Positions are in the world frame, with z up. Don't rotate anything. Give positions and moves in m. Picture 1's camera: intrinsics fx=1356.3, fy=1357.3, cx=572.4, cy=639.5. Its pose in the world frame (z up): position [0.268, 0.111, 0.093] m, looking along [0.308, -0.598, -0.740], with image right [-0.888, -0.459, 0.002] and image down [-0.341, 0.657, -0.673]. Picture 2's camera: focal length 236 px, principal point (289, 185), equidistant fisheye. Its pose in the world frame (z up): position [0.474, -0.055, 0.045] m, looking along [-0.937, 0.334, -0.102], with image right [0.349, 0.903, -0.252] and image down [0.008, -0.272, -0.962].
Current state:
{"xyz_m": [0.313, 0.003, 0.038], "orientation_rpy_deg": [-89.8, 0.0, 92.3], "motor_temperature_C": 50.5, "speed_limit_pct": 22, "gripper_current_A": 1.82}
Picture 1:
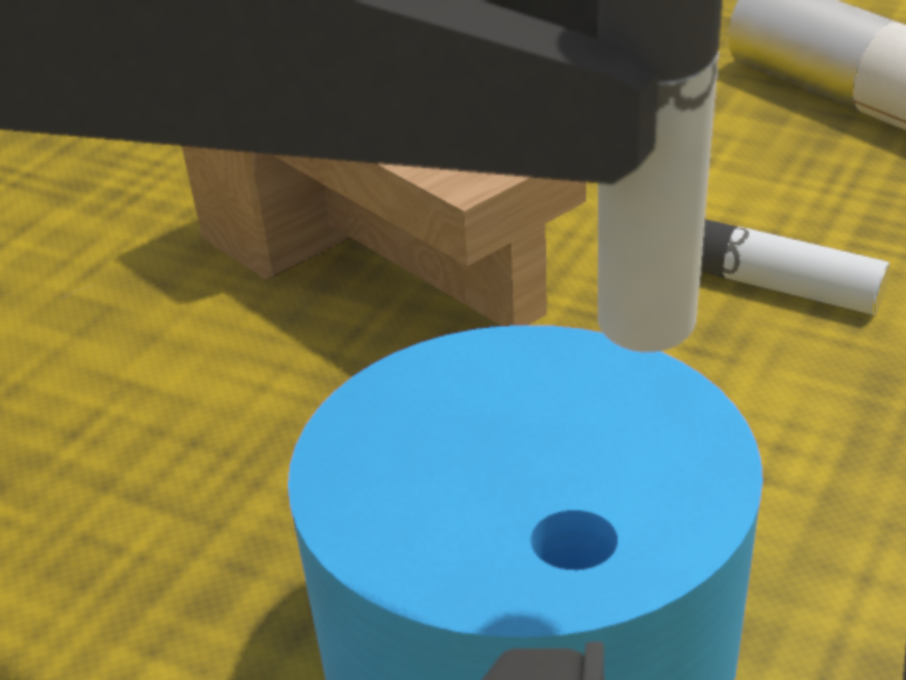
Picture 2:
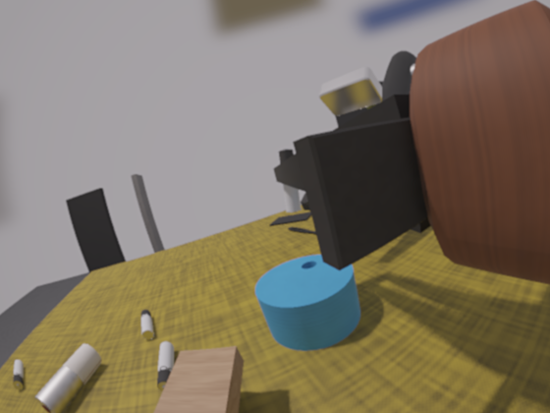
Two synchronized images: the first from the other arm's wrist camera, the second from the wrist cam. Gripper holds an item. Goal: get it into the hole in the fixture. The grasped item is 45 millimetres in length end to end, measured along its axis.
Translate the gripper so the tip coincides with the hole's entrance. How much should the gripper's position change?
[0.010, -0.003, -0.039]

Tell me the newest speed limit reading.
22%

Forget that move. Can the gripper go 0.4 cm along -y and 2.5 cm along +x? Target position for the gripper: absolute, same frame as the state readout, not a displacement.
[0.338, -0.001, 0.038]
